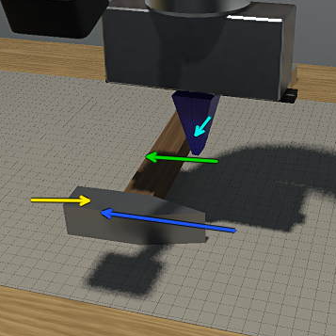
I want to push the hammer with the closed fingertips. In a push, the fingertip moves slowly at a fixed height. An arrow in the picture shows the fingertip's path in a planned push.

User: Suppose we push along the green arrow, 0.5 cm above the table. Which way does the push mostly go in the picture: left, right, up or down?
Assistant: left

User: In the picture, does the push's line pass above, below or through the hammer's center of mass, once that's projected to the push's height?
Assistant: Above it

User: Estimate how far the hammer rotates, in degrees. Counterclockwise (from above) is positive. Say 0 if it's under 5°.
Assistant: 22
